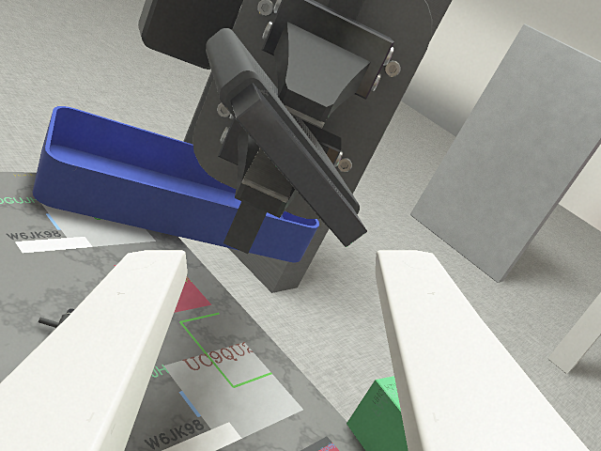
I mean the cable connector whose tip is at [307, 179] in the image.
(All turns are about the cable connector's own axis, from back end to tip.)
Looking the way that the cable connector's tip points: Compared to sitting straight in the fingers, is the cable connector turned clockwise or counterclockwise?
counterclockwise
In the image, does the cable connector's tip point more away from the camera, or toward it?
toward
